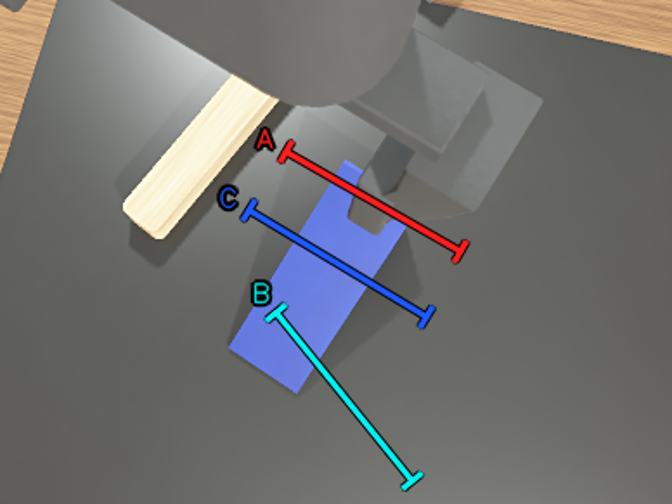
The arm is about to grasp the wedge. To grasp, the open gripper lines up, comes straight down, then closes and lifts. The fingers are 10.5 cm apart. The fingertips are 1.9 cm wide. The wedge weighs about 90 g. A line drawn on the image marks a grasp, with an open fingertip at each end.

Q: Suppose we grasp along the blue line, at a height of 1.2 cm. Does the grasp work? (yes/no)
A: yes
